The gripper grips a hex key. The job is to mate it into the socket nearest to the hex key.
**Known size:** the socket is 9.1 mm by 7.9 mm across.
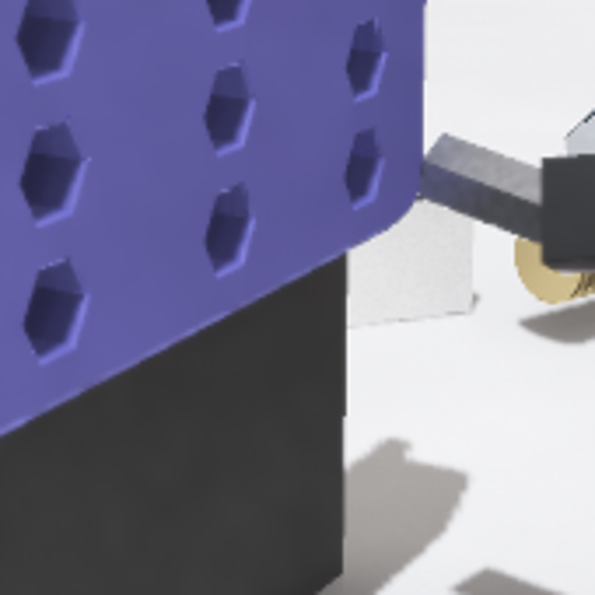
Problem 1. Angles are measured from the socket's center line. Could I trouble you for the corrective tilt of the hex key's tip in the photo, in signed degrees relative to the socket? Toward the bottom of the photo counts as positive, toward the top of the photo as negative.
+11°

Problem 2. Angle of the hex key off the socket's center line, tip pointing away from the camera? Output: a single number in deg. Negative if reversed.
+5

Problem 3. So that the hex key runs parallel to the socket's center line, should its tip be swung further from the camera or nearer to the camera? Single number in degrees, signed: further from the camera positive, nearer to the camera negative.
-5
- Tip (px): (436, 167)
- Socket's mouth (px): (364, 168)
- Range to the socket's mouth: 21.8 cm
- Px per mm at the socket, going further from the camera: 4.0
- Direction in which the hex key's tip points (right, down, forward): [-0.78, -0.30, 0.55]
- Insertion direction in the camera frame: [-0.87, -0.11, 0.48]

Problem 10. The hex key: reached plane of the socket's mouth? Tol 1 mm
No
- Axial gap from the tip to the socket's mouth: 8.6 mm
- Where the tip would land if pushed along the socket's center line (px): (365, 157)
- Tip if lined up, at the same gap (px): (435, 178)
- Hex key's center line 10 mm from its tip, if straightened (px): (522, 179)
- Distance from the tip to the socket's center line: 1.2 mm
